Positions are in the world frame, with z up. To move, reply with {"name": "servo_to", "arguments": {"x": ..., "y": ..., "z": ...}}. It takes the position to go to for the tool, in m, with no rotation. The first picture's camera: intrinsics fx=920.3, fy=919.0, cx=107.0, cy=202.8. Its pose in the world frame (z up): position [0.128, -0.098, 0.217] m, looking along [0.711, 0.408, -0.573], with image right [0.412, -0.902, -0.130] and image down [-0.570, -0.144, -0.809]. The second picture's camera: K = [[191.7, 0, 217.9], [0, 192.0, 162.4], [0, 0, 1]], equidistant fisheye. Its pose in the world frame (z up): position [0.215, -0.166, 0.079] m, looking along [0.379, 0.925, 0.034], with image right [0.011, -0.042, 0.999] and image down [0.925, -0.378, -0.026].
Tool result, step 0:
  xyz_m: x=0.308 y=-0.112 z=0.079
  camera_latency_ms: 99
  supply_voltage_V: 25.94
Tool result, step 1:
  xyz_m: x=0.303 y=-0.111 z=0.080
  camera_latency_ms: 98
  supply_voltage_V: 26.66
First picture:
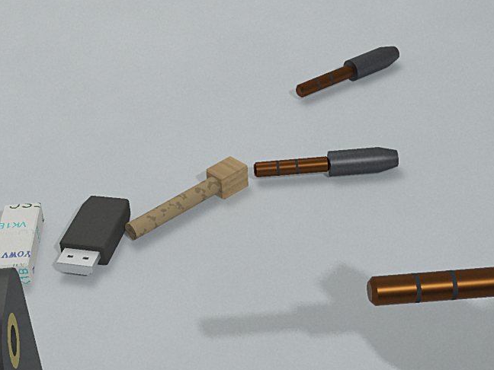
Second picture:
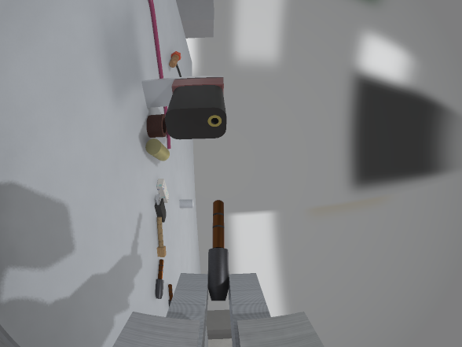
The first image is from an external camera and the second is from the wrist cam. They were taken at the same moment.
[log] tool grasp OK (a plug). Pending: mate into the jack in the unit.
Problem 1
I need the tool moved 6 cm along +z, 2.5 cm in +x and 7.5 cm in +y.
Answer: {"name": "servo_to", "arguments": {"x": 0.328, "y": -0.036, "z": 0.140}}

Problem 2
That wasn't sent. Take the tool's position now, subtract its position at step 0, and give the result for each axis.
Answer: x=-0.005 y=0.001 z=0.001

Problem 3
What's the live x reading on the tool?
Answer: 0.303
